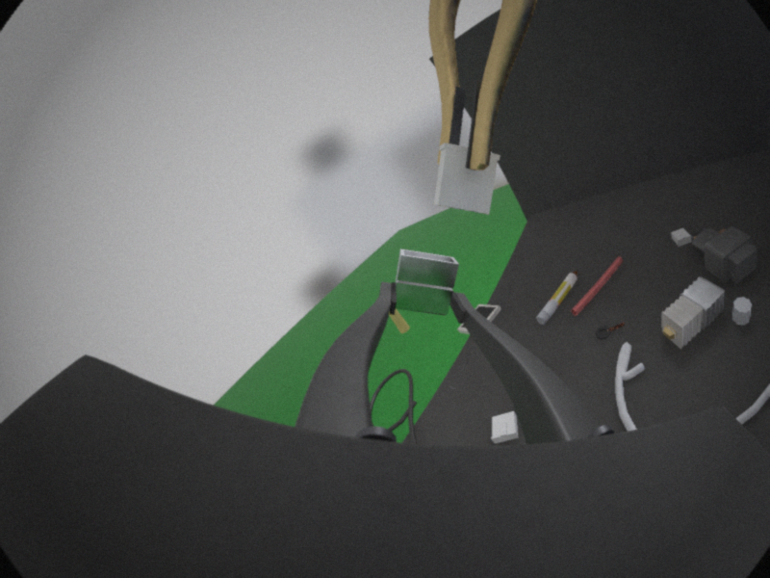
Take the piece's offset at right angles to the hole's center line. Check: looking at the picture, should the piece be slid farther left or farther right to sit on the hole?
Farther left
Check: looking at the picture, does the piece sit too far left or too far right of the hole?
Too far right
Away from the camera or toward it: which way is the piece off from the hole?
toward
